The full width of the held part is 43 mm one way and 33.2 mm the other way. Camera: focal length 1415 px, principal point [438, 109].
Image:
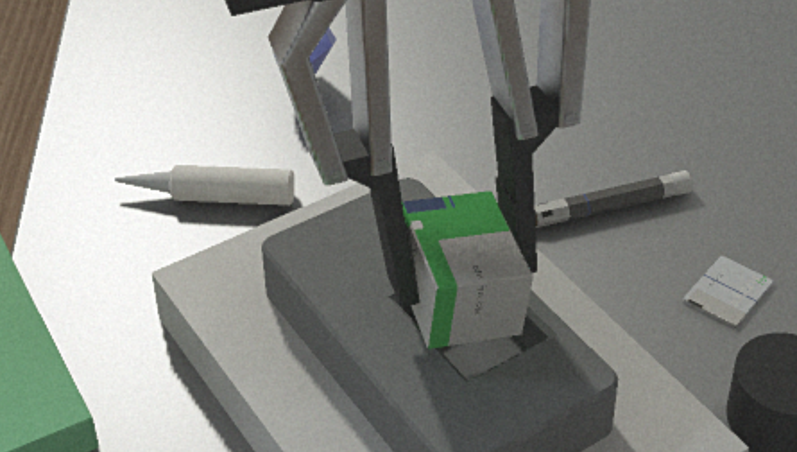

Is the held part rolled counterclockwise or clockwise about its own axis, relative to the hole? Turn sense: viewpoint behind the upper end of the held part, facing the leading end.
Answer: Clockwise

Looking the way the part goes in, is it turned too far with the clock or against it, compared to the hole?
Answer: With it

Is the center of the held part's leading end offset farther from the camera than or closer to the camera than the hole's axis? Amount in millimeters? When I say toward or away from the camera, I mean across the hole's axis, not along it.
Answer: 1.1 mm closer

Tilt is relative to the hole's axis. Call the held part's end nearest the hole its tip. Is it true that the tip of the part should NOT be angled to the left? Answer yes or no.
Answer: yes

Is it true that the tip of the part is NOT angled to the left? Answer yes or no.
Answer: no

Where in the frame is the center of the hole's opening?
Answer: [471, 315]

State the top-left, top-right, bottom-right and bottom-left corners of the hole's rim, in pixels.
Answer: [395, 297], [474, 259], [549, 333], [467, 376]

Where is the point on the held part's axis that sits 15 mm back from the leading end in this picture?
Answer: [460, 266]

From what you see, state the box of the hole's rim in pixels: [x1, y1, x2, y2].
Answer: [395, 259, 549, 376]

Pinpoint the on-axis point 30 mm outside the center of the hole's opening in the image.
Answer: [473, 252]

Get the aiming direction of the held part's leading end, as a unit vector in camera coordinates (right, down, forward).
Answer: [-0.10, 0.79, 0.61]

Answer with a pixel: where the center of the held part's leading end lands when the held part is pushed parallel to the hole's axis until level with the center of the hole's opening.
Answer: [455, 317]

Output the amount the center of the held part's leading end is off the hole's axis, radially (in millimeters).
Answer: 5.7

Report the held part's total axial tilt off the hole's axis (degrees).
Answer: 5.7
